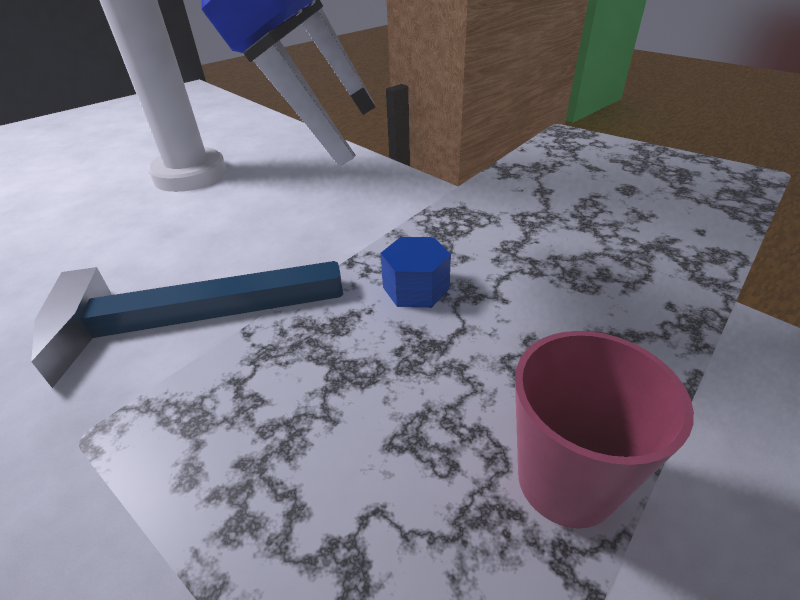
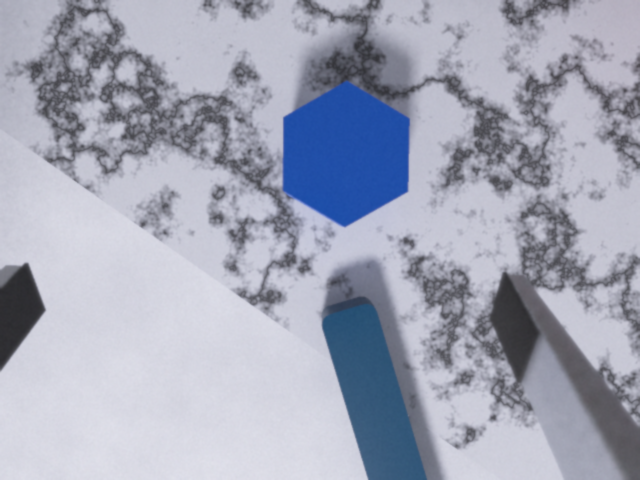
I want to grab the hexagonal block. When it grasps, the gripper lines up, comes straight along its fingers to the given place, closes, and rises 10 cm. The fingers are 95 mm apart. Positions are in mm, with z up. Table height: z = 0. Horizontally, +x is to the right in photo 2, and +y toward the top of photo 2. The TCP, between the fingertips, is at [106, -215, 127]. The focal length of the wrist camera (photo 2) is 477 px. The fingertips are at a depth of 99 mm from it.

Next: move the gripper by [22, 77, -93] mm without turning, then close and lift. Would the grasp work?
No

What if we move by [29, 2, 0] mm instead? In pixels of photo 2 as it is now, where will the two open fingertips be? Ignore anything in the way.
[176, 277] and [632, 286]

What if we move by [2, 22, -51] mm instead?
[137, 194] and [441, 201]

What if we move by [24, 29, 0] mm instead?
[151, 144] and [612, 154]

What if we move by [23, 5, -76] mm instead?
[220, 244] and [479, 250]

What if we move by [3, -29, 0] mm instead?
[54, 425] and [506, 433]
